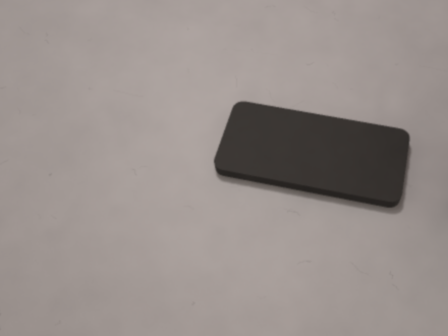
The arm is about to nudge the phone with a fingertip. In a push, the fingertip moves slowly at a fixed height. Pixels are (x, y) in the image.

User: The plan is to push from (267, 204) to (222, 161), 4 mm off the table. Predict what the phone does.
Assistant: It slides, and turns clockwise by about 15° (seen from above).
